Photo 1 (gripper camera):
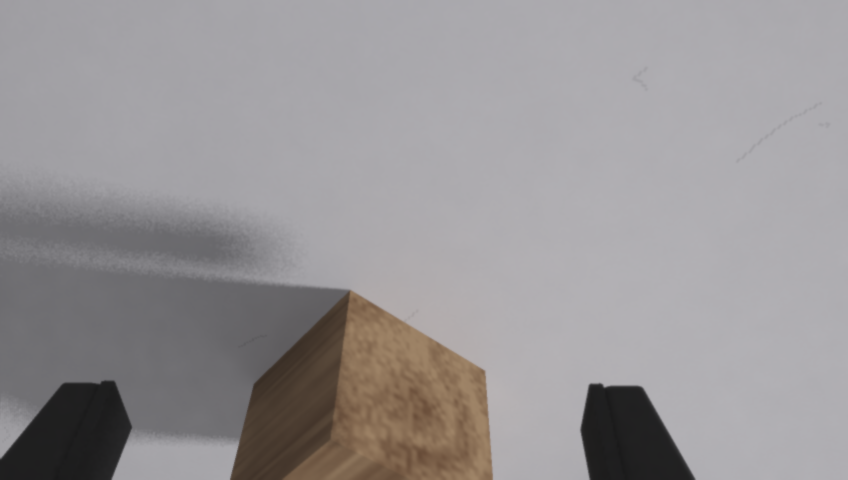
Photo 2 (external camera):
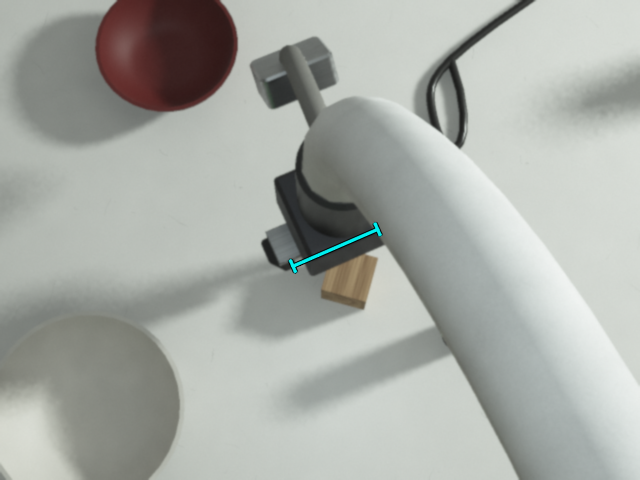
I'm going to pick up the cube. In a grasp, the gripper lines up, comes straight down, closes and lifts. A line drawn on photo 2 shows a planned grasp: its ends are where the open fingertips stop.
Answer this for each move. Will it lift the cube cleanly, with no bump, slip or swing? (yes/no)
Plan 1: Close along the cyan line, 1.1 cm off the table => no
